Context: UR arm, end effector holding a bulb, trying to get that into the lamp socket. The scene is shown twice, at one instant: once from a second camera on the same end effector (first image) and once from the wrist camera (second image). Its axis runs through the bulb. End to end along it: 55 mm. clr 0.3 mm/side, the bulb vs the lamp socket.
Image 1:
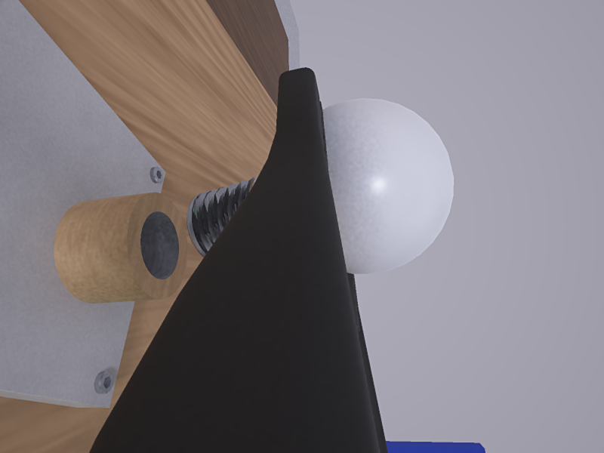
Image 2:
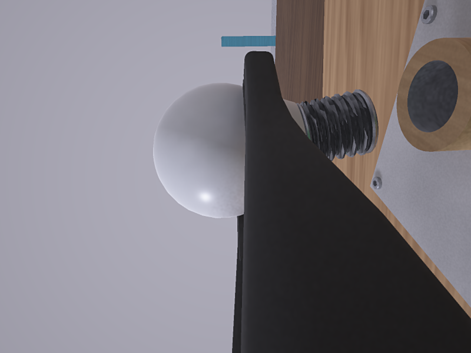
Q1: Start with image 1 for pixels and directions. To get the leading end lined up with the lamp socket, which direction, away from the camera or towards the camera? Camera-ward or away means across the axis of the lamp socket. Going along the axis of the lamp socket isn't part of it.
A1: away
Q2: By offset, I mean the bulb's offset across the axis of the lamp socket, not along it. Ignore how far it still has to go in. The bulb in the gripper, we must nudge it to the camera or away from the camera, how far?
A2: Away from the camera, 5 mm.
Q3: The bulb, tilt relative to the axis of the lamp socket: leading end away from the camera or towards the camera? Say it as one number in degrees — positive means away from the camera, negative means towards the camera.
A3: 9
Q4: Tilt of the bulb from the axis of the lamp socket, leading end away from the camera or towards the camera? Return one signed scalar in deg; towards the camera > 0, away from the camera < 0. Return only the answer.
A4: -9
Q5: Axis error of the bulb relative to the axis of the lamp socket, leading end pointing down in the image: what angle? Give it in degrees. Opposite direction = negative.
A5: 7
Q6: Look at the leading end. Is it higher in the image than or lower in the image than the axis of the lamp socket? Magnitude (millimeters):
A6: 3 mm higher
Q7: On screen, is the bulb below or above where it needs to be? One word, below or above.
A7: above
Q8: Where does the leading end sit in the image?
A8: [208, 228]
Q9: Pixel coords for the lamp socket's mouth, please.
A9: [161, 245]
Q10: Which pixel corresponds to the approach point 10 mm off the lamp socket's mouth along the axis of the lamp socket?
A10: [197, 241]
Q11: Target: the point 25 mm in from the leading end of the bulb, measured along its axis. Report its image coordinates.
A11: [304, 203]
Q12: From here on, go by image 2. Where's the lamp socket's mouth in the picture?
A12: [429, 97]
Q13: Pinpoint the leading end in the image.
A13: [364, 121]
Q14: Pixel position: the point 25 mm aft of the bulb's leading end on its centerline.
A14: [268, 141]
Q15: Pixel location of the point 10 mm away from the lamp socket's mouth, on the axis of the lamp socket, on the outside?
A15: [392, 98]
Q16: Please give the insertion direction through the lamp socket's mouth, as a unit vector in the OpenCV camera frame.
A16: [0.99, -0.05, 0.09]
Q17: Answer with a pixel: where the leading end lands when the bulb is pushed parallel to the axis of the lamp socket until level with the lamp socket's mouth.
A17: [421, 119]
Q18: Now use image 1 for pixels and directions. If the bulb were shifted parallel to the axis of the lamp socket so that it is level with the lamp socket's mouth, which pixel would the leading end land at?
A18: [148, 234]
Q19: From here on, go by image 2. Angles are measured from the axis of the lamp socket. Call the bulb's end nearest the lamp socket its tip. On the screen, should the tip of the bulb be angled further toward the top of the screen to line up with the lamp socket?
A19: No
